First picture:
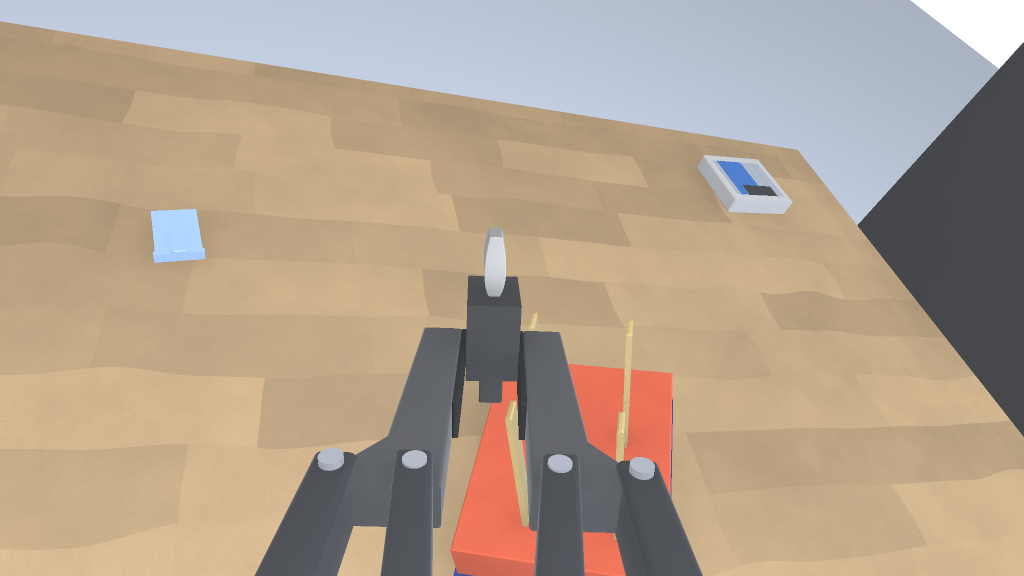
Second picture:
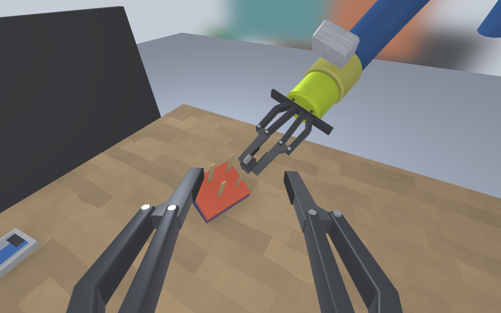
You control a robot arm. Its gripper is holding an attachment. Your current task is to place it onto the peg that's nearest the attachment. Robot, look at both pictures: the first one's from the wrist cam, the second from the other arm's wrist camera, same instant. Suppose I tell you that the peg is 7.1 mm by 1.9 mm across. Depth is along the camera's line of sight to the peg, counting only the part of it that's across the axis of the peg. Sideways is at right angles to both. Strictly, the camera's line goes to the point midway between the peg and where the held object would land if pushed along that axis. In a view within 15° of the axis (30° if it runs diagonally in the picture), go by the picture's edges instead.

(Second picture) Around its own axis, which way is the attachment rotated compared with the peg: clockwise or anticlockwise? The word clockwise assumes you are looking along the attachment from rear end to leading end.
Anticlockwise
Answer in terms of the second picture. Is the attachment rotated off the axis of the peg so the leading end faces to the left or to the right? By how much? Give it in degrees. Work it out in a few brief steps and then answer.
Leading end at (249, 168)
30 mm back along its center line: (248, 161)
If it were straight, that would be at (254, 159)
The difference has a component of 4.8 px to the left
At about 0.75 px/mm, that's 4.8 / 0.75 = 6.4 mm
Its rear end leans asin(6.4 / 30) = 12° that way, so its leading end points to the right
Answer: 12° right
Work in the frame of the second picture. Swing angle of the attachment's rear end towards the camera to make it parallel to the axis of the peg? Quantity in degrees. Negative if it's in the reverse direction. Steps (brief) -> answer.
Leading end at (249, 168)
30 mm back along its center line: (248, 161)
If it were straight, that would be at (254, 159)
The difference has a component of 4.7 px nearer to the camera
At about 0.63 px/mm, that's 4.7 / 0.63 = 7.5 mm
Its rear end leans asin(7.5 / 30) = 14° that way, so its leading end points further from the camera
Answer: -14
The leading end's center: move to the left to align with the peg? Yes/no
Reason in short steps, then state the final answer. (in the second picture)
Leading end at (249, 168), peg at (244, 170)
Gap along the axis ≈ 11.7 mm
Pushed straight on, it lands at (247, 171)
Its miss has a component of 3.3 px to the right
Scale that way ≈ 0.66 px/mm
Offset = 3.3 / 0.66 = 5.0 mm
Answer: Yes
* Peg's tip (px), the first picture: (510, 409)
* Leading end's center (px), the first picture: (489, 391)
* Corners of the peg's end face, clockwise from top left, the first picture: (510, 399), (516, 400), (511, 419), (505, 419)
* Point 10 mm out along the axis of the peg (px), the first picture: (507, 387)
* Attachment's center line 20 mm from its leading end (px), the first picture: (492, 326)
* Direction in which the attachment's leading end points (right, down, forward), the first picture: [-0.05, 0.91, 0.41]
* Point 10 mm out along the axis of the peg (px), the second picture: (245, 168)
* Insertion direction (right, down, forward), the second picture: [-0.25, 0.48, 0.84]
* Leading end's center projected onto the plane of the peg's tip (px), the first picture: (494, 417)
